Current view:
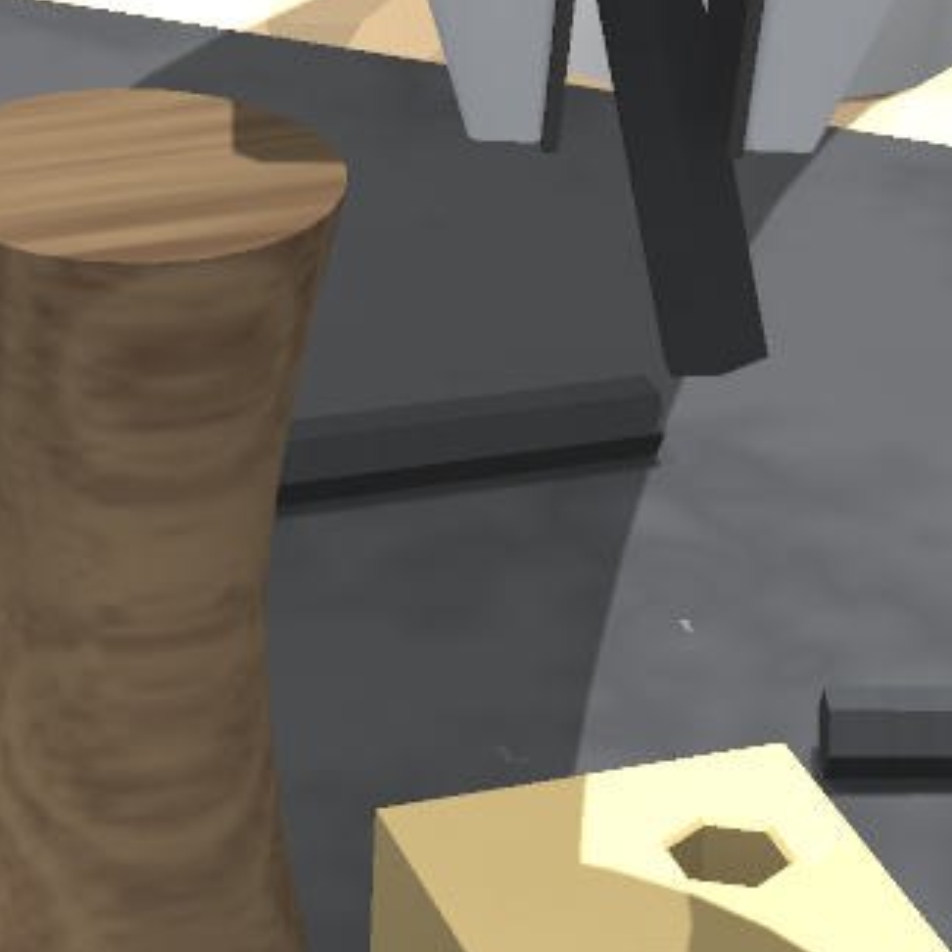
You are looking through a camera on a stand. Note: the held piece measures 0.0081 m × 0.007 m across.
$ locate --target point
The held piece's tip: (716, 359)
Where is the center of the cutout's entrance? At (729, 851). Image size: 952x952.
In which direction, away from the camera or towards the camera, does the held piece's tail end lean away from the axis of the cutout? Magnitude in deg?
away, 8.0°
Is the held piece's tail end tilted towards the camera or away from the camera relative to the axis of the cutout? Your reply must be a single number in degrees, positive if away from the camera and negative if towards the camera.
8.0
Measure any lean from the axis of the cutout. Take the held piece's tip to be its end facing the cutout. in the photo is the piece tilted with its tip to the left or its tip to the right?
right
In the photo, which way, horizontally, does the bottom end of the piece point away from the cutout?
Right
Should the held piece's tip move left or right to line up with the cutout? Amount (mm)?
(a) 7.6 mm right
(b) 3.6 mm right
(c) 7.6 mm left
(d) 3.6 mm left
b
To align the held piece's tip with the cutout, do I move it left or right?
right
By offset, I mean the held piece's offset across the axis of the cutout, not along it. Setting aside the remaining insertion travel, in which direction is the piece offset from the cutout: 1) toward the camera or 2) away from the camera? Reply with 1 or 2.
1
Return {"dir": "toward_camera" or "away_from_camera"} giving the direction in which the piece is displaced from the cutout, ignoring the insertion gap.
{"dir": "toward_camera"}
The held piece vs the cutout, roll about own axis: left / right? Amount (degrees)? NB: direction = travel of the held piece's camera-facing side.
left, 14.8°
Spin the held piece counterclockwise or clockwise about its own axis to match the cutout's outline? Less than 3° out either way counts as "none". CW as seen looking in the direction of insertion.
counterclockwise
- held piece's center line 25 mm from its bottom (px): (653, 20)
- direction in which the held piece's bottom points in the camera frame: [0.17, 0.94, 0.29]
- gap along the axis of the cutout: 42.3 mm
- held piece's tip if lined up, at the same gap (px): (768, 348)
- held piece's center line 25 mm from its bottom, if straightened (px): (739, 32)
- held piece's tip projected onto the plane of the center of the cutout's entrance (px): (679, 864)
